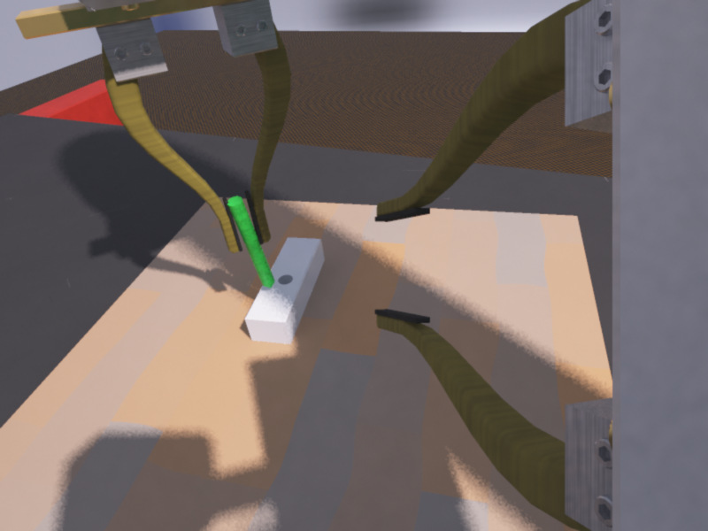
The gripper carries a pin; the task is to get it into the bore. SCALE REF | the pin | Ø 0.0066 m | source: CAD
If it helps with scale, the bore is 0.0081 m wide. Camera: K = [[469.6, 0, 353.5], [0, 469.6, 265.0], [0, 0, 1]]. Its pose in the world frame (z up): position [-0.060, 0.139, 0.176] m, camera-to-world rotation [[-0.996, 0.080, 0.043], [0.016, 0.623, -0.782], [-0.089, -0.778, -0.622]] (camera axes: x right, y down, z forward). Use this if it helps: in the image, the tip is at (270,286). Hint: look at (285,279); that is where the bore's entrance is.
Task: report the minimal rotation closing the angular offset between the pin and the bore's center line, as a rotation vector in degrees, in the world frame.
[8, -3, 0]

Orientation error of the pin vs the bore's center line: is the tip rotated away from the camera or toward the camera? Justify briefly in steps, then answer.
Tip at (270,286)
50 mm back along its center line: (240,214)
If it were straight, that would be at (248,204)
The difference has a component of 6.7 px toward the camera
At about 1.11 px/mm, that's 6.7 / 1.11 = 6.0 mm
Its rear end leans asin(6.0 / 50) = 7° that way, so its tip points away from the camera
Final answer: away

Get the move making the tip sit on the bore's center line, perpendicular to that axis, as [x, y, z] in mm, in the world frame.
[-6.7, -7.8, 0.0]

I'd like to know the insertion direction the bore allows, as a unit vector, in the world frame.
[0.00, 0.00, -1.00]

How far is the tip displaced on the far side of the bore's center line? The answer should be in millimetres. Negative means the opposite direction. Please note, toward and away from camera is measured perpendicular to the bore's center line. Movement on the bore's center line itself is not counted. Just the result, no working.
-5.7

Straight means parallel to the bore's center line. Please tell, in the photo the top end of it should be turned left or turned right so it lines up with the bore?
right

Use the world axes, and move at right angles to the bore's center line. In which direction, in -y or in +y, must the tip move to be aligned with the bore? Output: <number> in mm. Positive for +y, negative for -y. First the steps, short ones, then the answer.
Move right ≈ 8.5 mm, along [-0.96, -0.26, 0.00]
Move away from the camera ≈ 5.7 mm, along [0.26, -0.96, 0.00]
y: 8.5 × -0.26 + 5.7 × -0.96 = -7.7 mm
Final answer: -7.7

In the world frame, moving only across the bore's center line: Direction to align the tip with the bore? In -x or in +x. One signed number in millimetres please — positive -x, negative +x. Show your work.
Move right ≈ 8.5 mm, along [-0.96, -0.26, 0.00]
Move away from the camera ≈ 5.7 mm, along [0.26, -0.96, 0.00]
x: 8.5 × -0.96 + 5.7 × 0.26 = -6.7 mm
Final answer: 6.7

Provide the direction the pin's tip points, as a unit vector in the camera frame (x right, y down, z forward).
[0.14, 0.68, 0.72]

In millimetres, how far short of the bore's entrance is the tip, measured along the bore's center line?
2.3 mm

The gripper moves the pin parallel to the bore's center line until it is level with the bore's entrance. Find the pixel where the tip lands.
(271,290)
